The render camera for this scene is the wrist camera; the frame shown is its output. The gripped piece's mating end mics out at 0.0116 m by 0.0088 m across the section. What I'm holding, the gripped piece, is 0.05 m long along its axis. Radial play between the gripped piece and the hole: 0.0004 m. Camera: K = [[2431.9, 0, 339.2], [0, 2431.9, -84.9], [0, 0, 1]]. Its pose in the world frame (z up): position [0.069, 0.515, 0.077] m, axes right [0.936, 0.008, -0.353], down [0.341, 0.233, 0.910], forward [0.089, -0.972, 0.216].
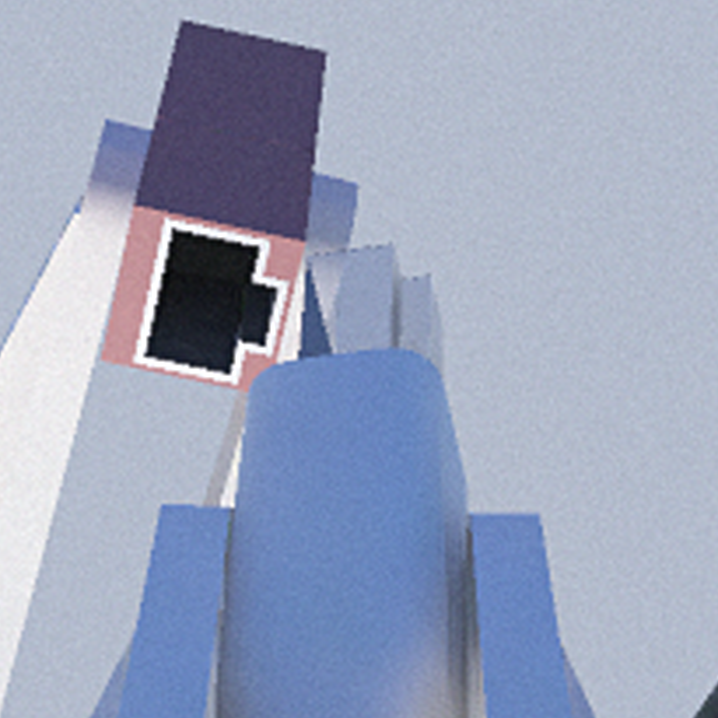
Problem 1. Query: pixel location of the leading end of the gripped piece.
[365, 309]
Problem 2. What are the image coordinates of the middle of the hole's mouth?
[201, 302]
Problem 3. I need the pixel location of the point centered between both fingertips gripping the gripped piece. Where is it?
[349, 558]
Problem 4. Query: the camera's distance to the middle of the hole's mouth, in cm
20.1 cm
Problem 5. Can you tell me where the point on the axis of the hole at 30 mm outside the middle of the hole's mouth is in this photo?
[161, 518]
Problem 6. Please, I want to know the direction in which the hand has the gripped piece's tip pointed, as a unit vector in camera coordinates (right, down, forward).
[0.04, -0.47, 0.88]
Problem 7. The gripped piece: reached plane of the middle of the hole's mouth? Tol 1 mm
No
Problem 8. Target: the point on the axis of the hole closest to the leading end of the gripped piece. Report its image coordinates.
[187, 381]
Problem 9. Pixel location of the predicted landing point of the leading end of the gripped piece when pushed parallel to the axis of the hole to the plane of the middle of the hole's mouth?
[370, 233]
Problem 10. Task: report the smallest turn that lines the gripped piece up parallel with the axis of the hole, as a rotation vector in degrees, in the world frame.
[-7, 0, 2]
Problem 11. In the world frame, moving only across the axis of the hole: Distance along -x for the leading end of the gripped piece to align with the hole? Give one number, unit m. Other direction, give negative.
0.0105
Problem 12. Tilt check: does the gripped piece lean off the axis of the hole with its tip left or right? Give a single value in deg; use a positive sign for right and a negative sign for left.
-1
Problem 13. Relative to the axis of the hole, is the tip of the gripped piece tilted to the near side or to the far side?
Near side
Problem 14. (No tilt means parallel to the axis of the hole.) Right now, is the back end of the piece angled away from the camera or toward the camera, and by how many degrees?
Away from the camera, 7 degrees
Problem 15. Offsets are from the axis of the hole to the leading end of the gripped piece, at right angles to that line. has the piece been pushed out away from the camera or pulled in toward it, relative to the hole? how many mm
pulled in toward the camera, 8.2 mm
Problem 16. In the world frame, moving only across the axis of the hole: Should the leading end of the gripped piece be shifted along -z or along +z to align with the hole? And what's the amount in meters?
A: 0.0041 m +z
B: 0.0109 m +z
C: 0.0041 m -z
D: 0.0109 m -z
B
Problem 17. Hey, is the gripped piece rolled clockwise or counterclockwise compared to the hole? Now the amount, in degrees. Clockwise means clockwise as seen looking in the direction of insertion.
Counterclockwise, 23 degrees
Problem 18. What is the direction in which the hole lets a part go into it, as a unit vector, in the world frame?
[0.00, -0.99, -0.14]
